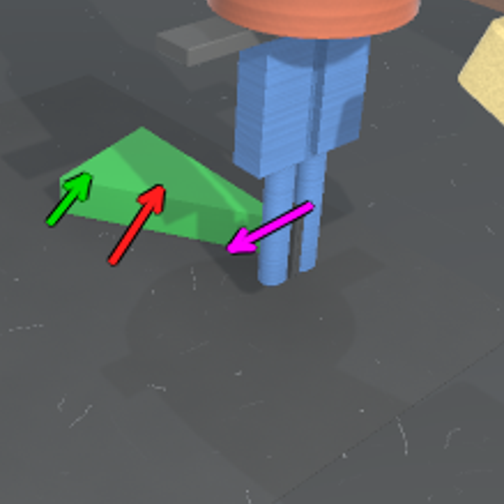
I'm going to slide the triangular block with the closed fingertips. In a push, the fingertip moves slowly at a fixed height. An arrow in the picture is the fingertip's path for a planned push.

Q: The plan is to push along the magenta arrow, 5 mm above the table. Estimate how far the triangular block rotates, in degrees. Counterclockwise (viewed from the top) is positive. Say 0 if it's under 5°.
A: -28
